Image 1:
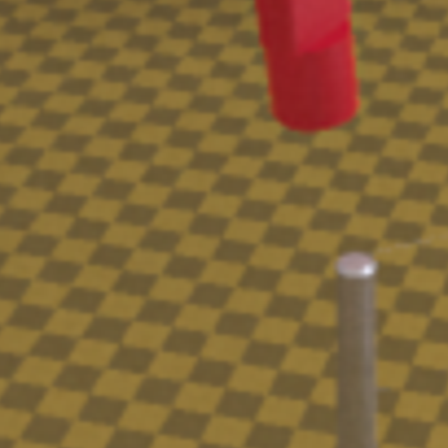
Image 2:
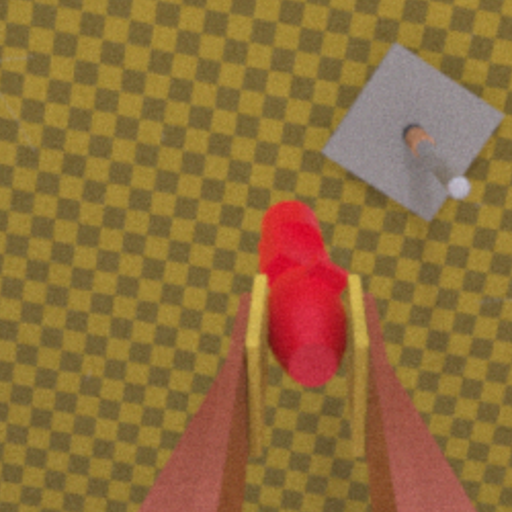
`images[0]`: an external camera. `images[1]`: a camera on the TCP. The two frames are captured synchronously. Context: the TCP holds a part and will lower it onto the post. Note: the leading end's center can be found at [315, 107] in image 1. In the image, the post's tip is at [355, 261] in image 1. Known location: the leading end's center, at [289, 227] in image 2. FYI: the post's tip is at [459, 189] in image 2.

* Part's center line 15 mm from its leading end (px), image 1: [307, 36]
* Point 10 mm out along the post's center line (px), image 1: [355, 209]
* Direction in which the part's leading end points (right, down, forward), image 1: [0.09, 0.83, 0.55]
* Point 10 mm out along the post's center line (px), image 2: [467, 198]
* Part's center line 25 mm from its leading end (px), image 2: [295, 263]
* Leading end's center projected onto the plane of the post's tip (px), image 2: [289, 226]
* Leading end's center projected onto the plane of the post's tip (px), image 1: [315, 112]
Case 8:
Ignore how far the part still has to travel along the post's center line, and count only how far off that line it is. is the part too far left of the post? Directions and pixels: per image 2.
yes
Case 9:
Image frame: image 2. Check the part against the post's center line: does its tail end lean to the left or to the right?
Right
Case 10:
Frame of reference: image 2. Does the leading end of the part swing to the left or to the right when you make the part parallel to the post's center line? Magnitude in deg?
2.9 degrees right
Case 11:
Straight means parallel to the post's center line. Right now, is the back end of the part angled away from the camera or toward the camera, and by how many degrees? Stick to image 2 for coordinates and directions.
Away from the camera, 5.8 degrees
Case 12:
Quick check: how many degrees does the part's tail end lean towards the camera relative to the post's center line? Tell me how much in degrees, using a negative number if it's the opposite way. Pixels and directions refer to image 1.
4.2
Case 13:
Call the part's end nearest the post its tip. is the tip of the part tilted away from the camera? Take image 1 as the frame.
yes
